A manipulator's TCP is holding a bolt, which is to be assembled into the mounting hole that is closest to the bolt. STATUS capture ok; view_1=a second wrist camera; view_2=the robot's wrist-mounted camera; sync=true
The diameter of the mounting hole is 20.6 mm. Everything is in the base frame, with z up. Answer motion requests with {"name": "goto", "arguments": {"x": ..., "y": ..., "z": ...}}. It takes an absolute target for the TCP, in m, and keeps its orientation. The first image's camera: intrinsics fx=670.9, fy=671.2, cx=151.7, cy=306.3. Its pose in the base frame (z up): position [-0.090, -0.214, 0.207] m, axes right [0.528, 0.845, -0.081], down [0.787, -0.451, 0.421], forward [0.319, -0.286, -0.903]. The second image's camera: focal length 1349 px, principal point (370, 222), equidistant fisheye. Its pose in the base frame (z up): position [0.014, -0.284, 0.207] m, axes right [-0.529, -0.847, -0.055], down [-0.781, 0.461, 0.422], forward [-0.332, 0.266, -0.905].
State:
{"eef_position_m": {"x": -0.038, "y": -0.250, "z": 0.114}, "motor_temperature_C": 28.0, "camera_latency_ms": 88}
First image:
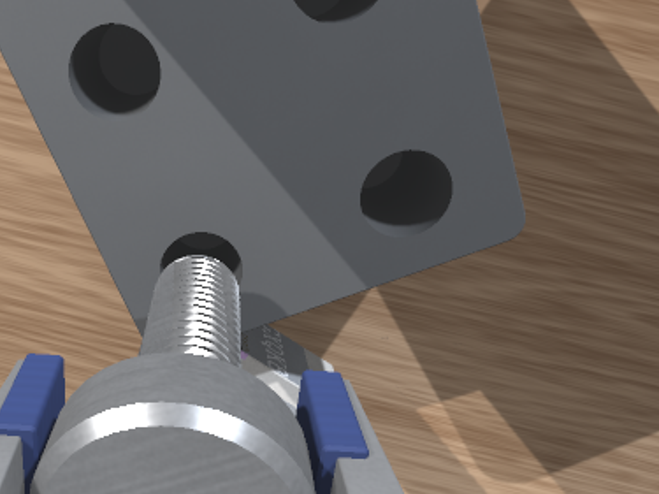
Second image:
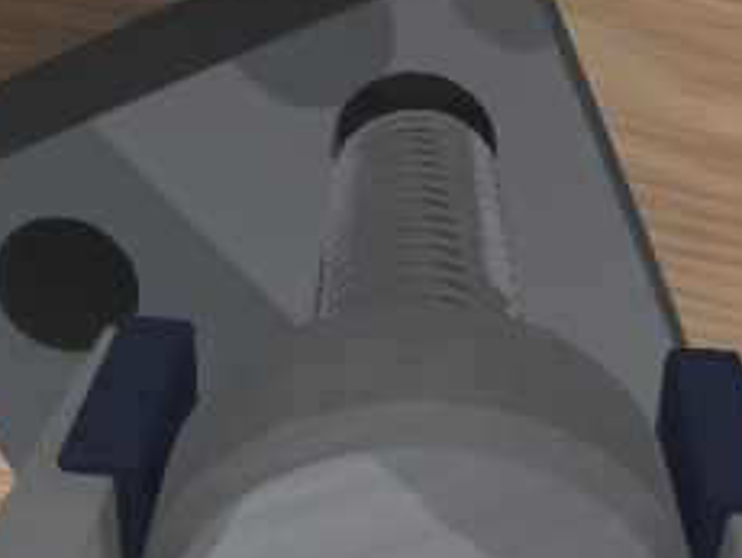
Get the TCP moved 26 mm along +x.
{"name": "goto", "arguments": {"x": -0.012, "y": -0.250, "z": 0.114}}
